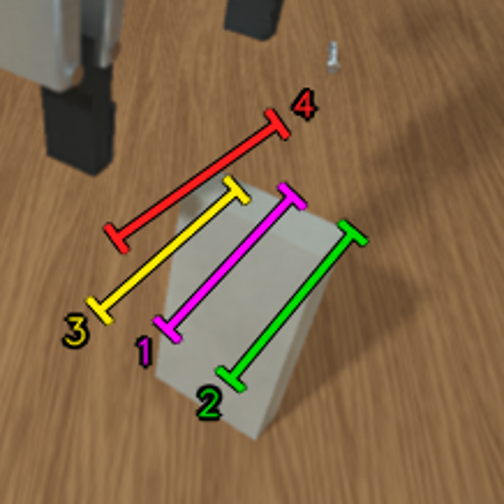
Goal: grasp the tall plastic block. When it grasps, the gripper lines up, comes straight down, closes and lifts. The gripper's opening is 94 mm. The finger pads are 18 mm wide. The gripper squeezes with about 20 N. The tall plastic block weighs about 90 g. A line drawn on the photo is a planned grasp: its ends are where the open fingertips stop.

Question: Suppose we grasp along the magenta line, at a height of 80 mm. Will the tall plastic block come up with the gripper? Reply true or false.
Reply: true
